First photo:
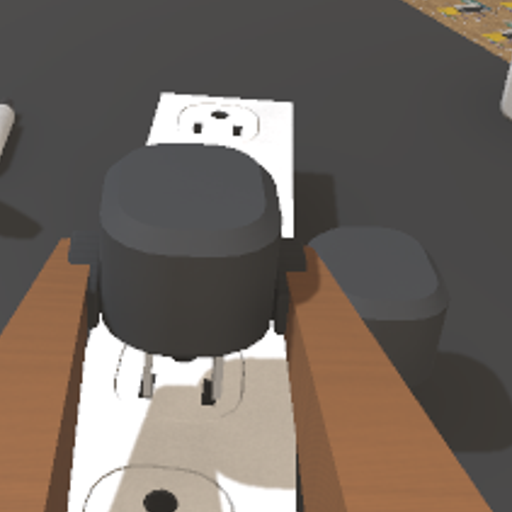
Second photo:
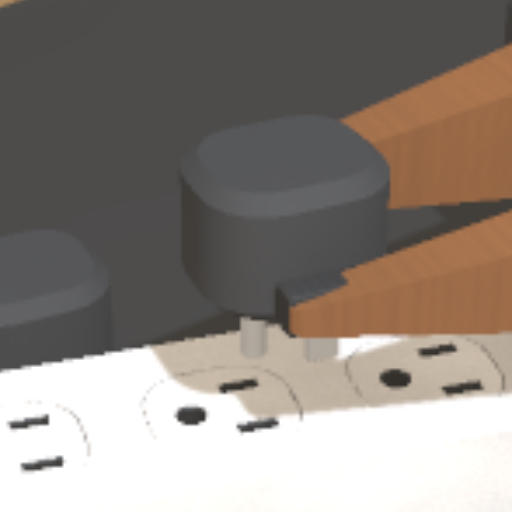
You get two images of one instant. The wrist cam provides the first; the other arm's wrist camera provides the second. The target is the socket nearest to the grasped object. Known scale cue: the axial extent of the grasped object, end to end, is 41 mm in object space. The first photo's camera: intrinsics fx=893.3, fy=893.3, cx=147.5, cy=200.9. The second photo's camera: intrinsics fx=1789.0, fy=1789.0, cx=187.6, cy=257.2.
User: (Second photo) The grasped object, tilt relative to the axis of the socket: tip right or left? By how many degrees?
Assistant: 0 degrees

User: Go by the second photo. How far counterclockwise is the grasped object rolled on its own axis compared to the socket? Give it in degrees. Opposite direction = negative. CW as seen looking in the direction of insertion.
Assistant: +6

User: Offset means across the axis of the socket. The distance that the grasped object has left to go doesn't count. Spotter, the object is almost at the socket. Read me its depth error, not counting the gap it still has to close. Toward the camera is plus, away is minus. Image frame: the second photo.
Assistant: -4.5 mm

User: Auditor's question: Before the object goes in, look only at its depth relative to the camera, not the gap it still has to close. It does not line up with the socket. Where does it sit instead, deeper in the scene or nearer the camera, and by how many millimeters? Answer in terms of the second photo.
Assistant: Deeper in the scene, 4.5 mm
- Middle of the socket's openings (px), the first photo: (180, 371)
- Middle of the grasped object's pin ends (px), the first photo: (181, 369)
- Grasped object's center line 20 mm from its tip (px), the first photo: (186, 283)
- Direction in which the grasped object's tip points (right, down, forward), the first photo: [-0.02, 0.86, 0.51]
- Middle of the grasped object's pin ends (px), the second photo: (282, 346)
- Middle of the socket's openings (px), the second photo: (221, 409)
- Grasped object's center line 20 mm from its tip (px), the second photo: (283, 254)
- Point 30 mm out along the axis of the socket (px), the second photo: (220, 274)
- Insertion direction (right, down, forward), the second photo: [0.02, 0.84, 0.54]
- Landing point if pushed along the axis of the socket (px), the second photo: (281, 395)
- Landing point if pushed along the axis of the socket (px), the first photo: (179, 413)

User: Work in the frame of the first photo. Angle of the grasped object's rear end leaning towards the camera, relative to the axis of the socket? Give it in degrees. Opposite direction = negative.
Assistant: 0
